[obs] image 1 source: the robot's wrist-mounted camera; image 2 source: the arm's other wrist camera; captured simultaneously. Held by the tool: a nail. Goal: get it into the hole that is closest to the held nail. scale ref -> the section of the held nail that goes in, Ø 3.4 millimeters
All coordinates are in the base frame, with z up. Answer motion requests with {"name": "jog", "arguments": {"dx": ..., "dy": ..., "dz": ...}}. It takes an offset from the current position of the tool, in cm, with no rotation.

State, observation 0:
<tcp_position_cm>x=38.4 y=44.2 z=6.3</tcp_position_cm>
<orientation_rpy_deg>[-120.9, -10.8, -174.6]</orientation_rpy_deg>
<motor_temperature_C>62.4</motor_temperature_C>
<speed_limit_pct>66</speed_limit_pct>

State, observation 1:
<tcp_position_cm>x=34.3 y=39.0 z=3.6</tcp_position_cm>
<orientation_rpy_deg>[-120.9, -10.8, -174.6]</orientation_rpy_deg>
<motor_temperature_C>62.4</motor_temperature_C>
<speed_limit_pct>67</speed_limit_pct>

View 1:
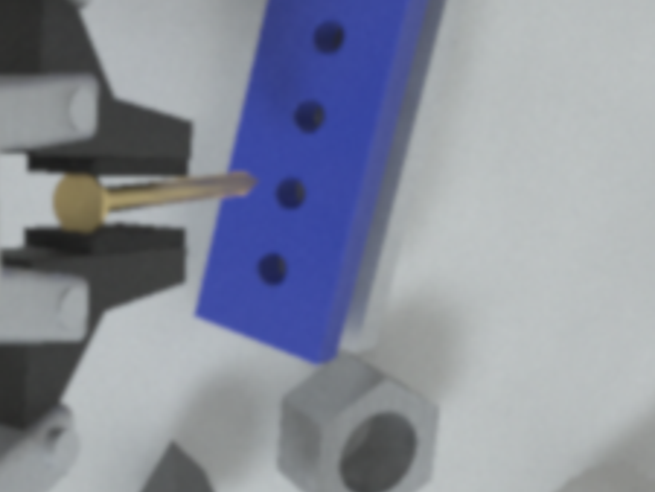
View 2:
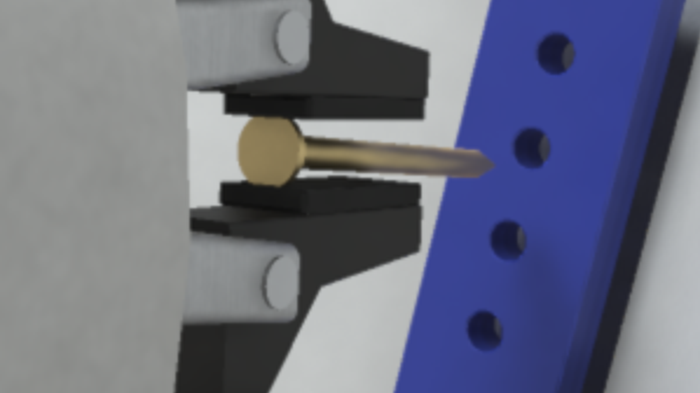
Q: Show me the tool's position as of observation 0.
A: x=38.4 y=44.2 z=6.3

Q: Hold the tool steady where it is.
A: {"name": "jog", "arguments": {"dx": 0.0, "dy": 0.0, "dz": 0.0}}

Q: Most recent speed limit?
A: 67%
